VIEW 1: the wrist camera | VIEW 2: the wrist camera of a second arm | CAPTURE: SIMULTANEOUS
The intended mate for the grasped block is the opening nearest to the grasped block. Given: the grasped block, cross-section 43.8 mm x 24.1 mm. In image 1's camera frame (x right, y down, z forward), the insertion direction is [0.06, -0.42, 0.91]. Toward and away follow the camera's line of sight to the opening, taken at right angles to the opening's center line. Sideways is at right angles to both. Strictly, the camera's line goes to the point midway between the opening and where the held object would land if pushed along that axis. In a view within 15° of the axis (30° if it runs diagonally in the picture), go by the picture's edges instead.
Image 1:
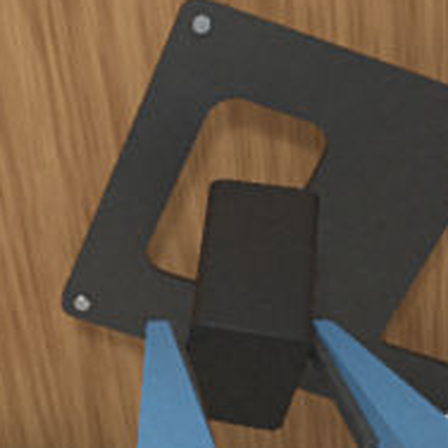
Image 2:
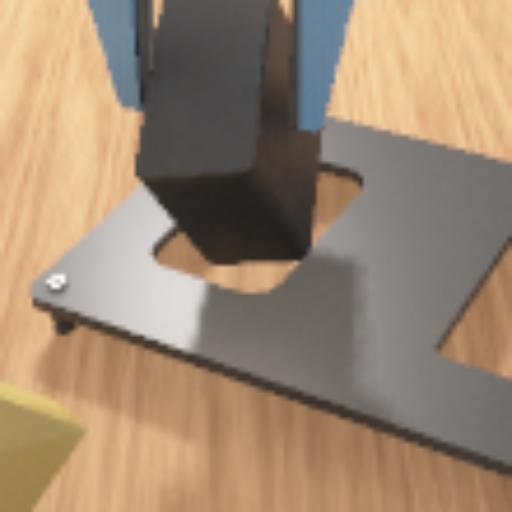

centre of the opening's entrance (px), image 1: (234, 202)
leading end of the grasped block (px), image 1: (252, 239)
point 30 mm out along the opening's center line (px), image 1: (255, 257)
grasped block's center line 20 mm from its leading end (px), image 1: (245, 309)
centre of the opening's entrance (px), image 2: (261, 215)
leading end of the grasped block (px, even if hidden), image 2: (266, 172)
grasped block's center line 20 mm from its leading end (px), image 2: (236, 126)
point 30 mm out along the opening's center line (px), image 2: (254, 100)
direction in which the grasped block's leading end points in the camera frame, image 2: [0.28, 0.45, 0.85]
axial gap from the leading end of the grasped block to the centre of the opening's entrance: 14 mm
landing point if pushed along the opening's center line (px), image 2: (269, 225)
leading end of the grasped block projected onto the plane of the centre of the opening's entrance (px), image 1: (243, 215)
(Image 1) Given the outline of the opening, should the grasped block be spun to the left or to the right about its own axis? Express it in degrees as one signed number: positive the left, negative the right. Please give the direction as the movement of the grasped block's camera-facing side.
-19
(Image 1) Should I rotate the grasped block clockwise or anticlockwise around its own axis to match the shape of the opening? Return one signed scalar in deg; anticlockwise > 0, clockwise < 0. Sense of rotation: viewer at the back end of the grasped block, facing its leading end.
-19
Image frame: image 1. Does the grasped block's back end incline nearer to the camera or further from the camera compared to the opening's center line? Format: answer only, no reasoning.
further
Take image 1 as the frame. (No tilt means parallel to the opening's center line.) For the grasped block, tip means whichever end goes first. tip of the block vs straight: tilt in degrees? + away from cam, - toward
-22°
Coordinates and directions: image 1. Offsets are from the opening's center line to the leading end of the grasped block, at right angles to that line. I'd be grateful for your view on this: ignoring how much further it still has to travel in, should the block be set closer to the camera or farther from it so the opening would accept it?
closer
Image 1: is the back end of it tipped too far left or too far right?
left
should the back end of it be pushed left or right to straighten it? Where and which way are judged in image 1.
right
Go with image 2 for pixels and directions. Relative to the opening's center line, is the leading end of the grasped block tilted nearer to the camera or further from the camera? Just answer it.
further
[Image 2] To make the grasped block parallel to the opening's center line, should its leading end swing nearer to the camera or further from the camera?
nearer
